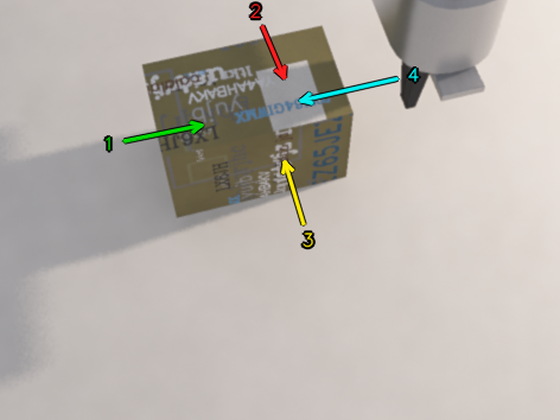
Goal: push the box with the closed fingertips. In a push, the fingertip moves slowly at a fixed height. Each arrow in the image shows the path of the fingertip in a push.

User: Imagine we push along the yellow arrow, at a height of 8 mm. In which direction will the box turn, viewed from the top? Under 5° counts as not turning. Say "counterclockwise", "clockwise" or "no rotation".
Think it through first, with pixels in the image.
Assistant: The push goes from (303, 223) to (285, 162).
In the image, it goes mostly up.
The center of mass is at (248, 123). Projected to the push's height, it's at (250, 148).
The push's line passes right of the center of mass.
Pushing up, right of the center of mass, turns it counterclockwise.
Answer: counterclockwise
